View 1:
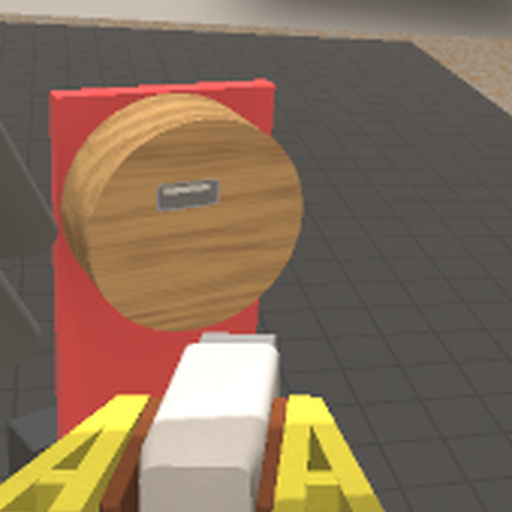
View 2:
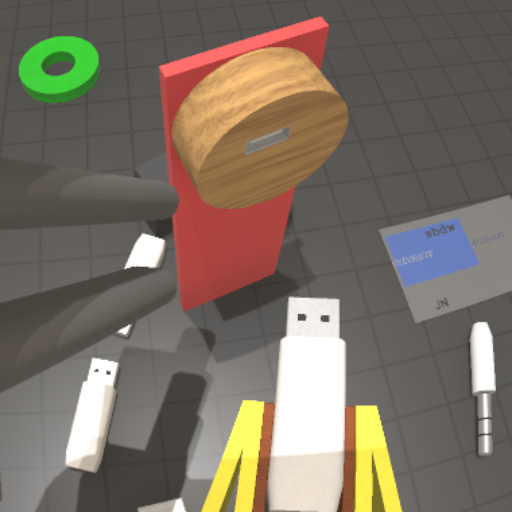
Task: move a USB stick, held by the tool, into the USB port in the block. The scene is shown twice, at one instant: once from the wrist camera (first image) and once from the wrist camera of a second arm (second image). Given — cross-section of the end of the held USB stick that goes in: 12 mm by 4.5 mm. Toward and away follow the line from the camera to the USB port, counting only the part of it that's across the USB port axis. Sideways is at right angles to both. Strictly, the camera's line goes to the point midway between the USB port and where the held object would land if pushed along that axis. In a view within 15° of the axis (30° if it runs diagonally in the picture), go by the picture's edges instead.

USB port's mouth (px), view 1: (188, 194)
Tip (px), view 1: (239, 346)
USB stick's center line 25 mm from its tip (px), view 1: (221, 407)
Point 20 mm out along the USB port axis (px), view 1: (232, 235)
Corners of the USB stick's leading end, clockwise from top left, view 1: (202, 332), (275, 333), (275, 359), (202, 358)
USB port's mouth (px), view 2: (267, 140)
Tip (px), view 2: (313, 302)
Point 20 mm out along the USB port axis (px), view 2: (306, 200)
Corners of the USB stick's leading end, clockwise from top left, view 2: (288, 296), (339, 298), (337, 308), (287, 306)
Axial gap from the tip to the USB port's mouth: 41 mm
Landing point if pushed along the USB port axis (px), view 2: (237, 173)
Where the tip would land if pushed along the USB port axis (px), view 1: (147, 245)
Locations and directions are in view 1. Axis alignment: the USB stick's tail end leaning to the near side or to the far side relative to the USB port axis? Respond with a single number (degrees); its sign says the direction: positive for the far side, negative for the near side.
-30
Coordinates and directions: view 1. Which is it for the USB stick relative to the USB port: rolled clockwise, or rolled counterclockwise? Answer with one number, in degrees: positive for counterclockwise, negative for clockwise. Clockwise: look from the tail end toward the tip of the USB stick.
+2
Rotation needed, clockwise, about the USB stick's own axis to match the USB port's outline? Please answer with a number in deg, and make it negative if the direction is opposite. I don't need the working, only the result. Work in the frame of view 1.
+2
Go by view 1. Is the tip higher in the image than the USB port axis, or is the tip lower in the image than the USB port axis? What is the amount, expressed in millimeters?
13 mm lower
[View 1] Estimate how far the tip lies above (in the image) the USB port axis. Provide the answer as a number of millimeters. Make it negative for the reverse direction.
-13
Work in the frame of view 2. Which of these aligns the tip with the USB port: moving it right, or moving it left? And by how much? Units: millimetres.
11 mm right
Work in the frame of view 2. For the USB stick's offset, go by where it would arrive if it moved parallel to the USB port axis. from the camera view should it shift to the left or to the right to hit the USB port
to the right
